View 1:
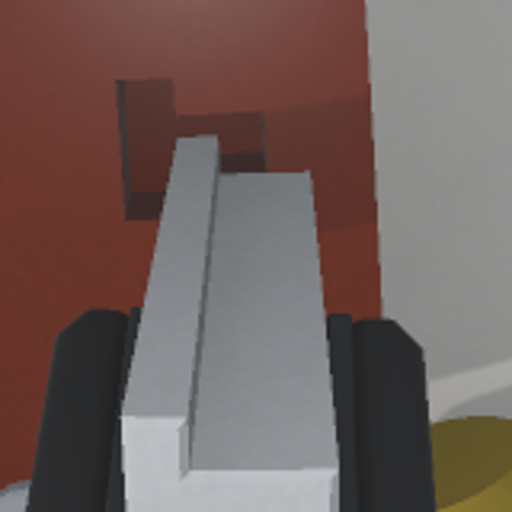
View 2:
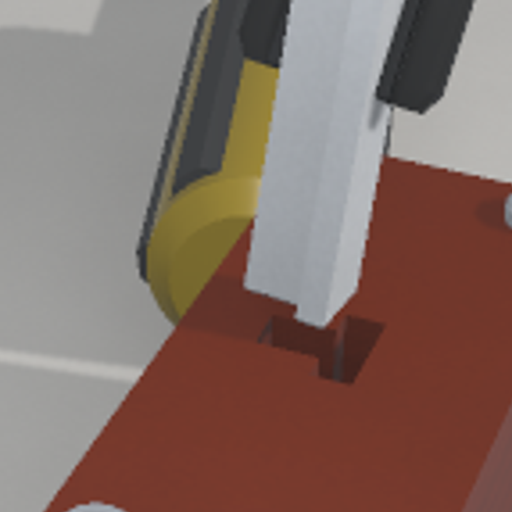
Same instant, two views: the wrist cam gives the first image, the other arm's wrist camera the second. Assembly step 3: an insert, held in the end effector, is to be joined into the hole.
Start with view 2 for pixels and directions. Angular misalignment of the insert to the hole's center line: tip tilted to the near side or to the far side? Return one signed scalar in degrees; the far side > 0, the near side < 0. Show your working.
If it were straight, the insert would be seen about 55° from end-on
It's seen about 63° from end-on
Its rear end leans 63 - 55 = 8° to the far side, so its tip points to the near side
So: -8
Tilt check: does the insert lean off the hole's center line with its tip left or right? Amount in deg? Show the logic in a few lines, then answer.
Tip at [294, 297]
20 mm back along its center line: [329, 98]
If it were straight, that would be at [305, 108]
The difference has a component of 23.8 px right
At about 11.41 px/mm, that's 23.8 / 11.41 = 2.1 mm
Its rear end leans asin(2.1 / 20) = 6° that way, so its tip points left
So: Left, 6°
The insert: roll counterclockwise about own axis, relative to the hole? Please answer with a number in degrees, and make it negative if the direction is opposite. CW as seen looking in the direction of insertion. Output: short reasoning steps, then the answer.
Across its tip, its midline runs from [250, 283] to [339, 311]
Matched to the hole, that would run from [249, 284] to [340, 311]
So it's rolled about 2° clockwise
So: -2
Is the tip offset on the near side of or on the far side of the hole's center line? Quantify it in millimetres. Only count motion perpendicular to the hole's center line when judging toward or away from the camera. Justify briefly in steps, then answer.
Tip at [294, 297], hole at [316, 341]
Gap along the axis ≈ 1.9 mm
Pushed straight in, it lands at [293, 314]
Its miss has a component of 25.9 px to the far side
Scale that way ≈ 6.34 px/mm
Offset = 25.9 / 6.34 = 4.1 mm
So: Far side, 4.1 mm
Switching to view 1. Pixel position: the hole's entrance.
[193, 147]
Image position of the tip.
[245, 194]
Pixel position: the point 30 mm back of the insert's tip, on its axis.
[236, 412]
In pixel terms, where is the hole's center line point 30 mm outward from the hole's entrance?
[193, 254]
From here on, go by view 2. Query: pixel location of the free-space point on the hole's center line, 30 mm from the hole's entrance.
[335, 49]
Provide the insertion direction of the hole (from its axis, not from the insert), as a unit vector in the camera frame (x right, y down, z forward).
[-0.06, 0.85, 0.53]
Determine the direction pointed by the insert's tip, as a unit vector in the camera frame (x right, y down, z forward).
[-0.16, 0.90, 0.41]
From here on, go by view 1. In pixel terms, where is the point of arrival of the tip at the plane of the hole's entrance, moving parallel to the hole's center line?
[244, 189]
